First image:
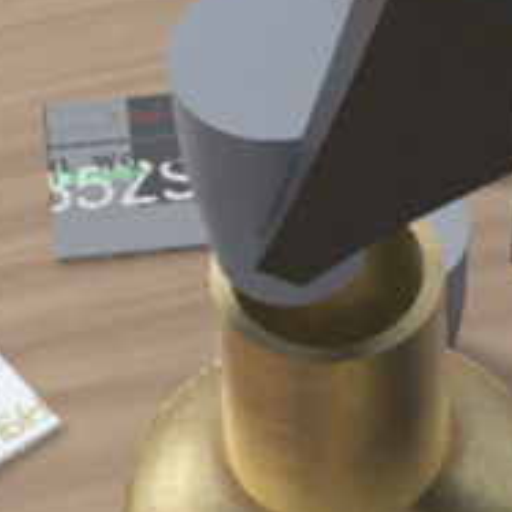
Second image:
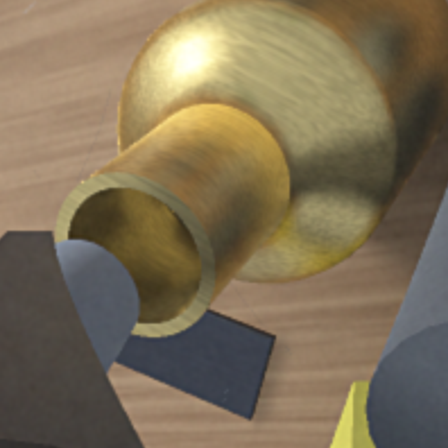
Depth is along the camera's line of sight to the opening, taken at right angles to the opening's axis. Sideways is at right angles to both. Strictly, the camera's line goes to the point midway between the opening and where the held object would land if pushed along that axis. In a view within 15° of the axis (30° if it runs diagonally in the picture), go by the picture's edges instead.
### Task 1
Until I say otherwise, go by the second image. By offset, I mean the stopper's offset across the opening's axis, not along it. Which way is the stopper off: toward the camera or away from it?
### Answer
Away from the camera, 4.5 mm.
